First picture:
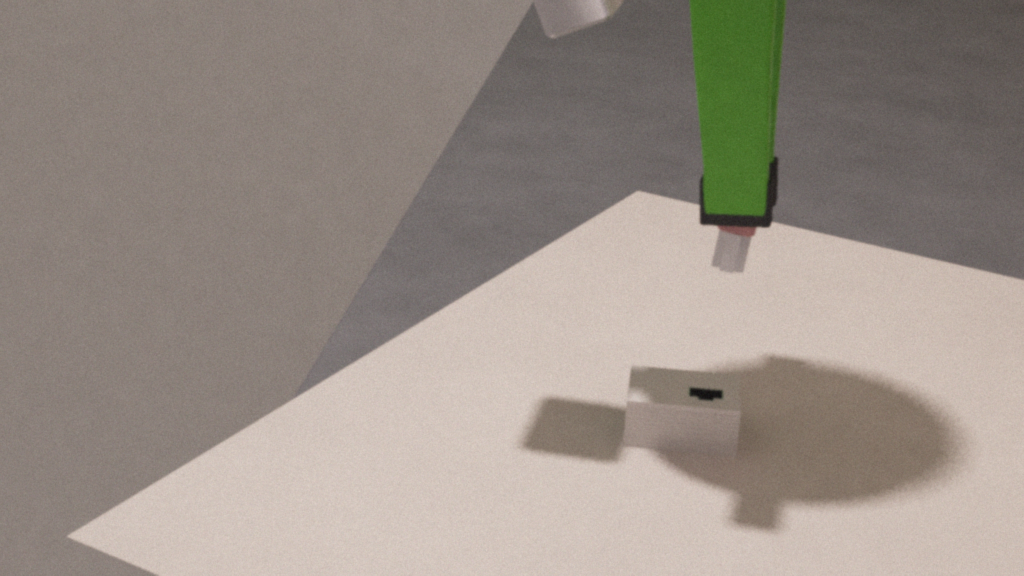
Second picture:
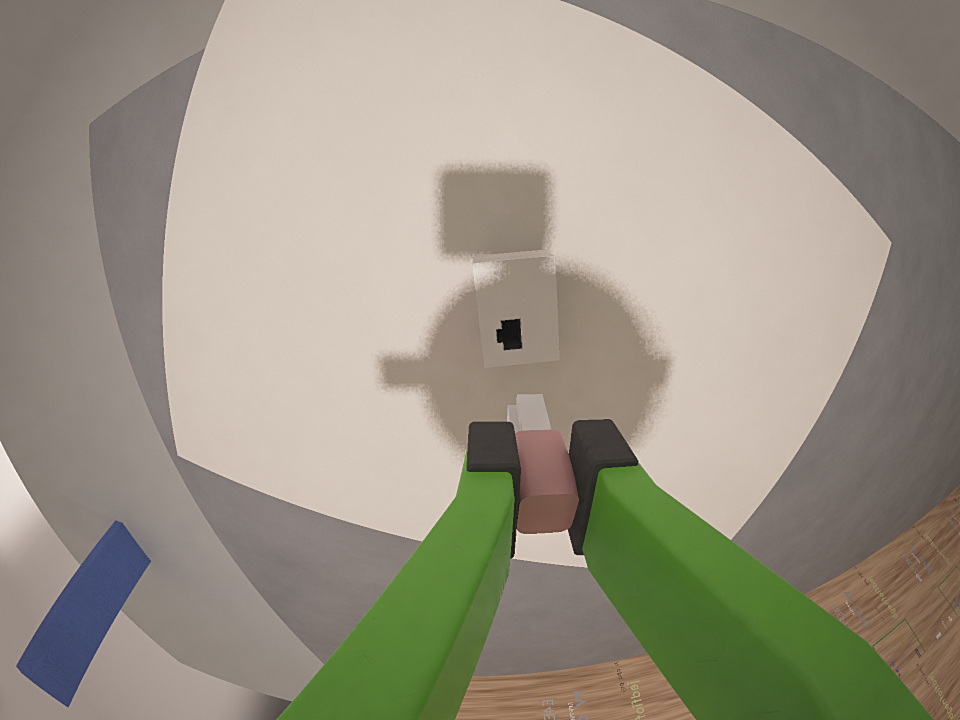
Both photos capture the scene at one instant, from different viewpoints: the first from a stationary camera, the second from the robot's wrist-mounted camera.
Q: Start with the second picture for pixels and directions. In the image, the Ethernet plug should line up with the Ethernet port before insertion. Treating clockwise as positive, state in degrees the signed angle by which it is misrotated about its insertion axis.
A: +6°
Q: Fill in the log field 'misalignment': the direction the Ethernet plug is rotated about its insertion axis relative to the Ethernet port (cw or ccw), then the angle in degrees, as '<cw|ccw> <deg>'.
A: cw 6
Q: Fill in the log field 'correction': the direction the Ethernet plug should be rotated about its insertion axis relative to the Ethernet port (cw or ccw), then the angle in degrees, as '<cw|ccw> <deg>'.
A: ccw 6
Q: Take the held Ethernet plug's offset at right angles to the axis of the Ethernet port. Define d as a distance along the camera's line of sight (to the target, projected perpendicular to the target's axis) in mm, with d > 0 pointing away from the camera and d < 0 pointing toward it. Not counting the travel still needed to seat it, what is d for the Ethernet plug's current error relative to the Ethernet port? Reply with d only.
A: 3.1
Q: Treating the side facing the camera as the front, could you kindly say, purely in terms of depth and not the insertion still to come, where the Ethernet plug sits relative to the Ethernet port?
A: Behind it
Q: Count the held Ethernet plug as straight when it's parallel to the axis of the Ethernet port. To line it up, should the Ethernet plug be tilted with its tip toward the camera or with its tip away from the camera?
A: Tilt it 6° with its tip away from the camera.
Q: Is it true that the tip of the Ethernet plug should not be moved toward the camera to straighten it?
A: Yes
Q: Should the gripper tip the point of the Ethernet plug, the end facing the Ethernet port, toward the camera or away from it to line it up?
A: Away from it
